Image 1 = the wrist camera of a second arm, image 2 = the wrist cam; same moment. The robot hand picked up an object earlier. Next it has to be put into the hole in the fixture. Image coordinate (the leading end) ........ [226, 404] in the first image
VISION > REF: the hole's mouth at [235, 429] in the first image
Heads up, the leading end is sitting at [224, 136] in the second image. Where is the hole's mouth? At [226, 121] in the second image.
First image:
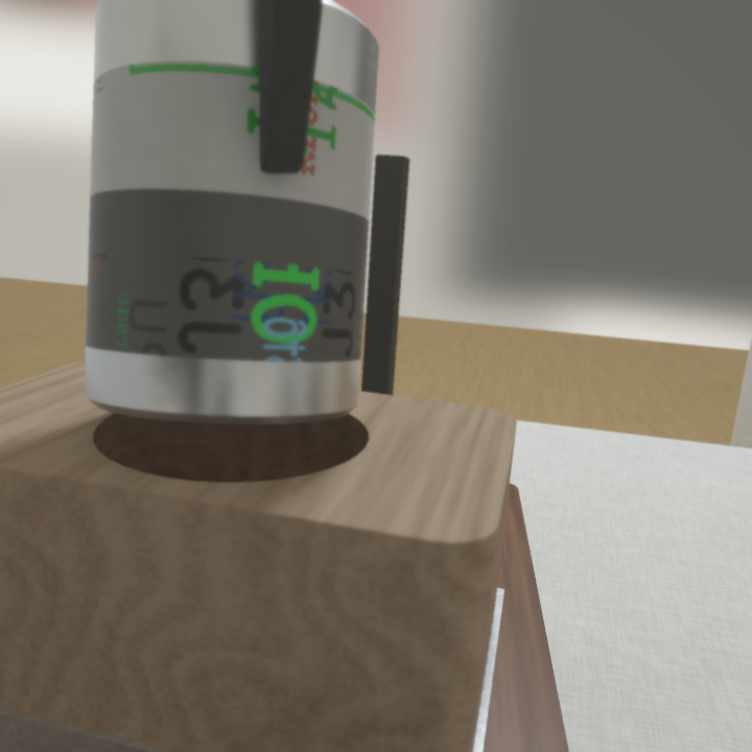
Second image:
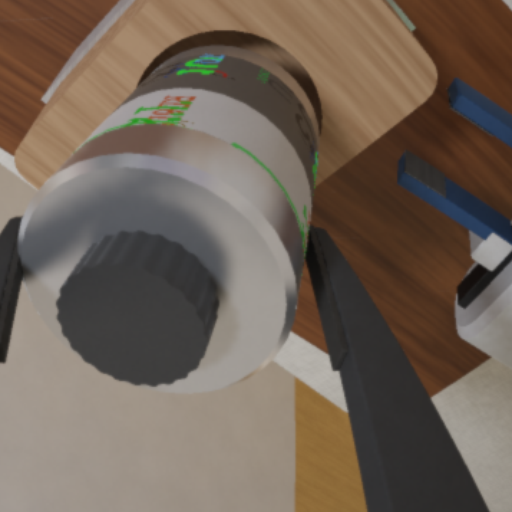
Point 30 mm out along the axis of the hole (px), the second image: [222, 166]
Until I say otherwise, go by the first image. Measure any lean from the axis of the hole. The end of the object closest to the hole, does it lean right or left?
It leans left.
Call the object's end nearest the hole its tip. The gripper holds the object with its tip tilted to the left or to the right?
The tip is tilted to the left.
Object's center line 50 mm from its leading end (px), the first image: [235, 196]
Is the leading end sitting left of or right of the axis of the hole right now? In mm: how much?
Left, 2.5 mm
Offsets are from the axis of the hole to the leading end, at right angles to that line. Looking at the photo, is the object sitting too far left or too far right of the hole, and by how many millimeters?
Too far left, 2.5 mm
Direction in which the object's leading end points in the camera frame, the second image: [0.32, -0.50, 0.80]
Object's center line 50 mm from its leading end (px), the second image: [189, 209]
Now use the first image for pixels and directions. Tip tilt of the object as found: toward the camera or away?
As found, the tip is tilted 9.8° toward the camera.
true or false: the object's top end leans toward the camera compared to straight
false
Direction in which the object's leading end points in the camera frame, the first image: [-0.06, 0.99, 0.08]
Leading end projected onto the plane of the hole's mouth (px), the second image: [224, 128]
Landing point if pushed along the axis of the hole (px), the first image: [225, 429]
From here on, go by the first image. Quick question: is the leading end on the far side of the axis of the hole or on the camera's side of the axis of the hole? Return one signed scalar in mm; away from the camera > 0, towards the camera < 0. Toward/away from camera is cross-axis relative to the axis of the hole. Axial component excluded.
-0.4
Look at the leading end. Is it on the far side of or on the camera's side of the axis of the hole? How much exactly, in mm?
Camera's side, 0.4 mm
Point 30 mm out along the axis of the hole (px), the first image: [237, 309]
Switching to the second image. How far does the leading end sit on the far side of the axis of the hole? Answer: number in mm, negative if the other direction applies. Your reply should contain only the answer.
+2.5
